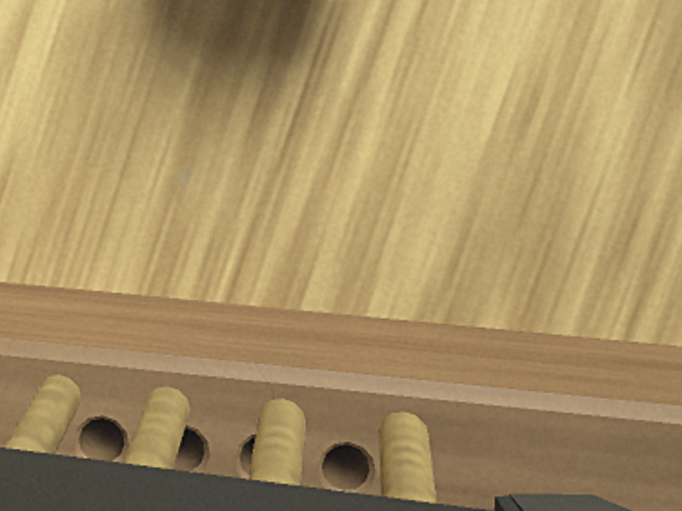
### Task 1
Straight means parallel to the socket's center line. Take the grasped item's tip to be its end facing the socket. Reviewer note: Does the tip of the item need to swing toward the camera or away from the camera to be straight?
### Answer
The tip needs to swing 9.8° away from the camera.
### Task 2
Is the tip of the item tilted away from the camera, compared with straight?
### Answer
No
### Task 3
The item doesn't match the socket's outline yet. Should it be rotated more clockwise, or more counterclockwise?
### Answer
It should be rotated more clockwise.
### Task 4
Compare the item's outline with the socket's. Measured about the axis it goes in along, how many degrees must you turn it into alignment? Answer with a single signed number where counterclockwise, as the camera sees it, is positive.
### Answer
-4.1 degrees
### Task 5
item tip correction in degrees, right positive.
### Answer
-9.4
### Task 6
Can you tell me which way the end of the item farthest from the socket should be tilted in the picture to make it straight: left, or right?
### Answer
Right
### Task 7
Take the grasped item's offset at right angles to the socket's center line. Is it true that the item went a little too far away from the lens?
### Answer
No
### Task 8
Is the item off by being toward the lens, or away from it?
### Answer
Toward the lens, 15.1 mm.
